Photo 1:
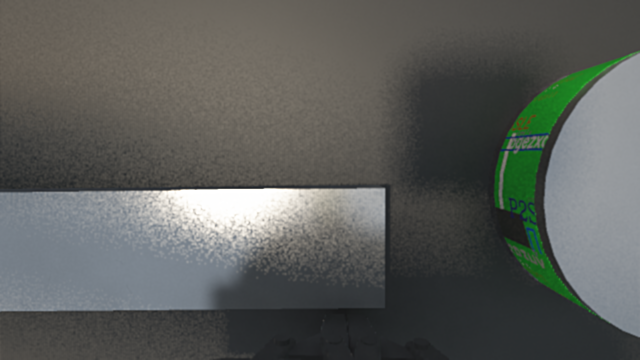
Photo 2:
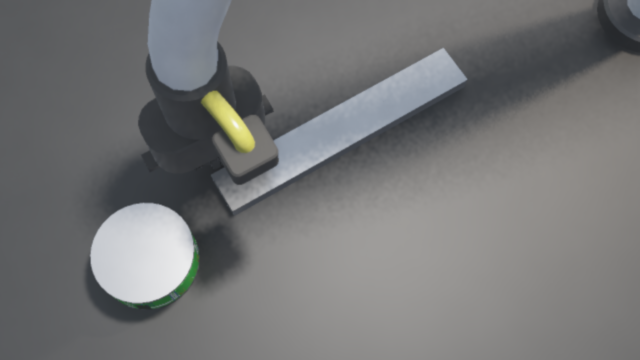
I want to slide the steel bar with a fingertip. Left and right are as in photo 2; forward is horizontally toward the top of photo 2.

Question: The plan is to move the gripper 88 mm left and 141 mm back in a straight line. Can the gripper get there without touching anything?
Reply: No
